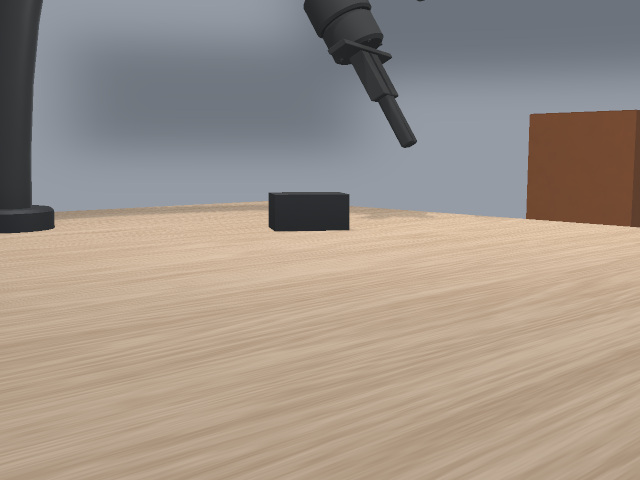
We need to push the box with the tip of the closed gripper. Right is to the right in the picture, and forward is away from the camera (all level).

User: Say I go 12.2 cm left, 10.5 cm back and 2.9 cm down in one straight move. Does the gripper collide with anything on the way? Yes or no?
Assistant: No
